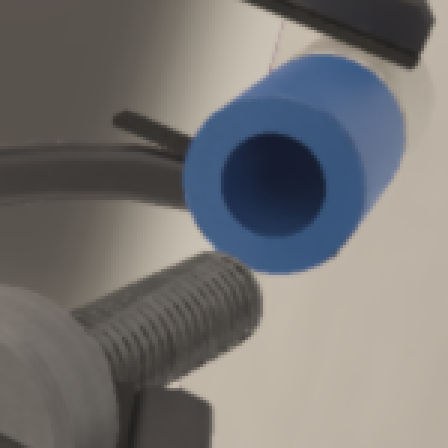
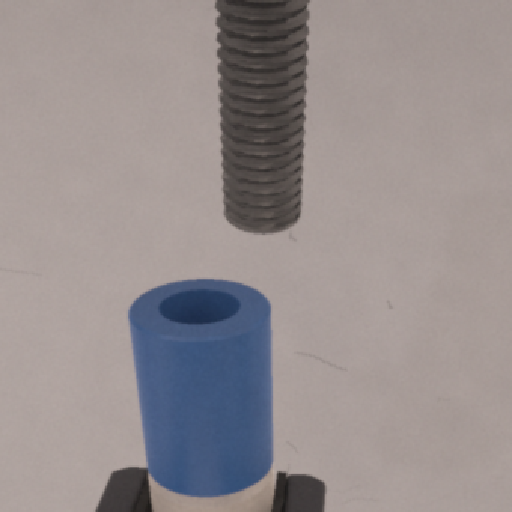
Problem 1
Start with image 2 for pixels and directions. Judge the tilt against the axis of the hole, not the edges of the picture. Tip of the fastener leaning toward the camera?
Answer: No

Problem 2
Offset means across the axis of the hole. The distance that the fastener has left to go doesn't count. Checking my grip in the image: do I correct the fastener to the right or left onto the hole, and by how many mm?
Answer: Left, 8.7 mm

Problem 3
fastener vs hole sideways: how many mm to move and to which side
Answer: 8.7 mm, left
